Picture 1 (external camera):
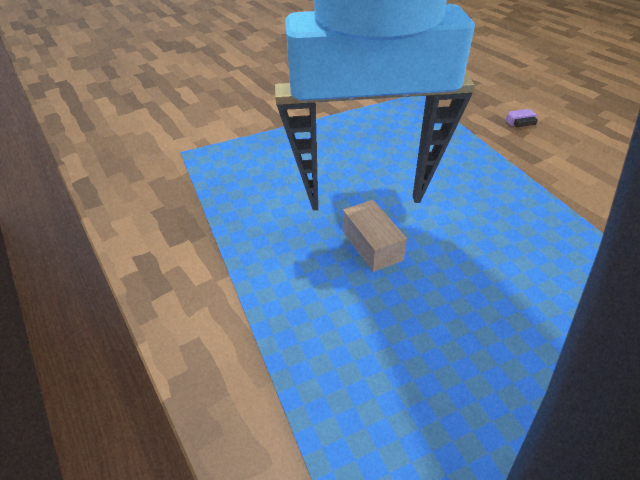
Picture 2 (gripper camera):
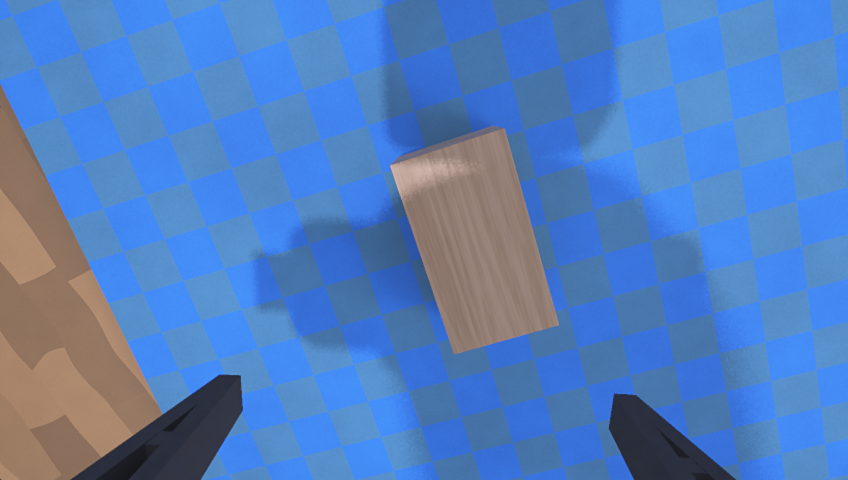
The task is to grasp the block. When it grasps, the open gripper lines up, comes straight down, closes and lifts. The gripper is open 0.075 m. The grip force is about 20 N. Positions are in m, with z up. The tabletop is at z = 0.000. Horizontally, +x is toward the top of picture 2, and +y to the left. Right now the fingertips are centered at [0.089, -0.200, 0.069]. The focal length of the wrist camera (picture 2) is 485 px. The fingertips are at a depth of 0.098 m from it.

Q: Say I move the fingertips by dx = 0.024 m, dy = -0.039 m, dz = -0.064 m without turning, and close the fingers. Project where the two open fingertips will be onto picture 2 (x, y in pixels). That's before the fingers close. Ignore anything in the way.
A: [434, 215] and [672, 226]

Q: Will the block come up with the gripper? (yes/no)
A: no
